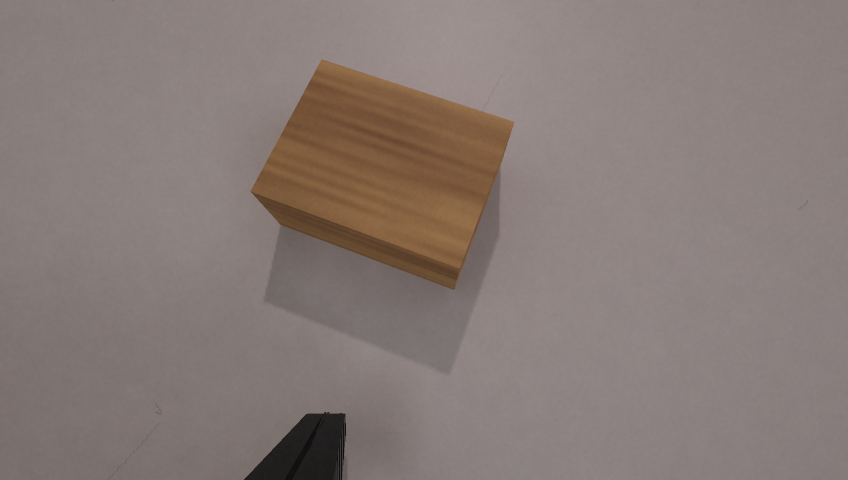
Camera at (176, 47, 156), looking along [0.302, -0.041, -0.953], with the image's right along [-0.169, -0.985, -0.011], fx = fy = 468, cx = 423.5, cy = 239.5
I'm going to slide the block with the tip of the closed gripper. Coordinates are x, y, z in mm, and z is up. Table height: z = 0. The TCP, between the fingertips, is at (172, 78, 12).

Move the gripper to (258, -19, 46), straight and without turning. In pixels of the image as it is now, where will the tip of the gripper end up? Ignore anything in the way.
(610, 47)

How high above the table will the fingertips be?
46 mm

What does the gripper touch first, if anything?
The block

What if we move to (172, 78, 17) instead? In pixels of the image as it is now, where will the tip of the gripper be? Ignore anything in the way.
(323, 420)

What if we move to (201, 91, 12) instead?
(272, 331)
